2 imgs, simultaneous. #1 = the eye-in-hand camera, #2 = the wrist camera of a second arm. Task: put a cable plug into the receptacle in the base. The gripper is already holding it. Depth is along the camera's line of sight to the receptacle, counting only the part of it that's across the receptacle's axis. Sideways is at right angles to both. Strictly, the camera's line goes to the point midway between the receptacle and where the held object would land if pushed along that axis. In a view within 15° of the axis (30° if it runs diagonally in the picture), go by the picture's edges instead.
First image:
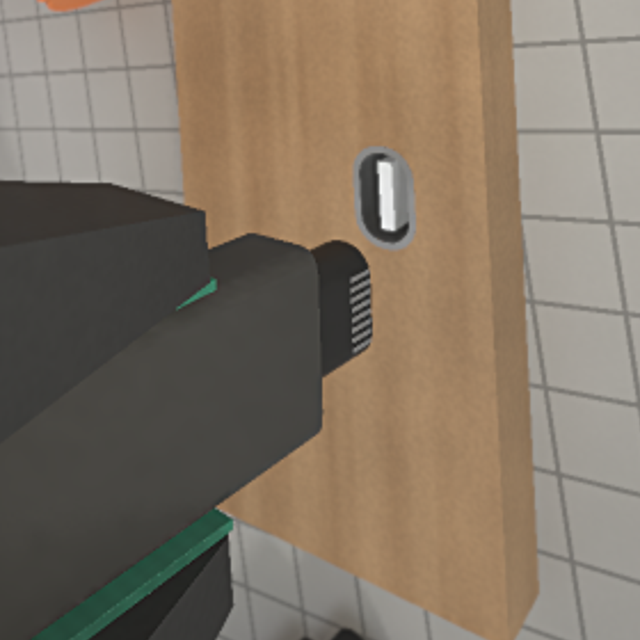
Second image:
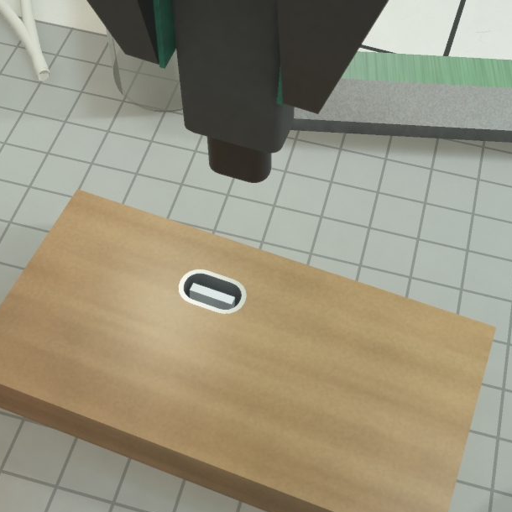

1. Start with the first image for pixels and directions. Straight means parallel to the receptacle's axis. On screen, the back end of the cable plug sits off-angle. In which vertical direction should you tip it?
Down
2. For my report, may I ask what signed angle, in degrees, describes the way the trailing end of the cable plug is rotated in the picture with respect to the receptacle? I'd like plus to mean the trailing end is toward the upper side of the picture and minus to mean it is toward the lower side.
+4°
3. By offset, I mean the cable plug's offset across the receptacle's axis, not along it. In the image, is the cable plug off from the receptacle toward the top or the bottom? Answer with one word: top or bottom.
bottom
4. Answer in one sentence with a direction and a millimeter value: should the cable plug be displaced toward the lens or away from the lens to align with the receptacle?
It should be displaced 7.0 mm away from the lens.
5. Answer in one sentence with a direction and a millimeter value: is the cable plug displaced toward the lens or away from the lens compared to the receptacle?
It is displaced 7.0 mm toward the lens.
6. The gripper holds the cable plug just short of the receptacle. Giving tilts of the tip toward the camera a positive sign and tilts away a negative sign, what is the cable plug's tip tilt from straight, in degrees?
+2°
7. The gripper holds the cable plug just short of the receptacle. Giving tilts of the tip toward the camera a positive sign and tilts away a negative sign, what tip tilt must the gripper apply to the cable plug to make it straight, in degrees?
-2°
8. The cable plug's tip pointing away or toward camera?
toward
